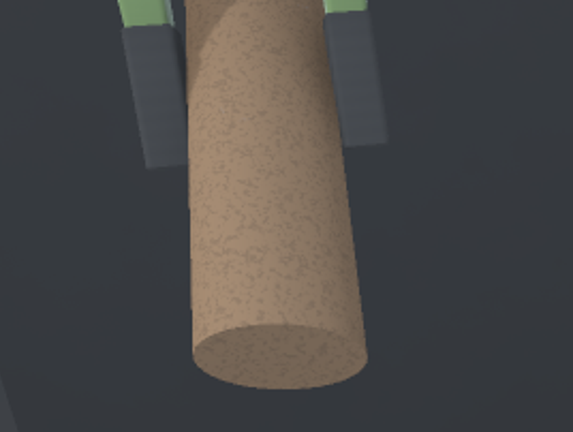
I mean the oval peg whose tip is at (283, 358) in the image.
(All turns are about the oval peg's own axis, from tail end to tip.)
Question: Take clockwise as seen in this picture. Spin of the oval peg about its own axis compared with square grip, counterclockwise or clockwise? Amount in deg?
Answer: 27.3° clockwise
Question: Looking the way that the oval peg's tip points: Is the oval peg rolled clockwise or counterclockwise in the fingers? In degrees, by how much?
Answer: 27.3° counterclockwise
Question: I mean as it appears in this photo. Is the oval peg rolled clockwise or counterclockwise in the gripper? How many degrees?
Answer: 27.3° clockwise
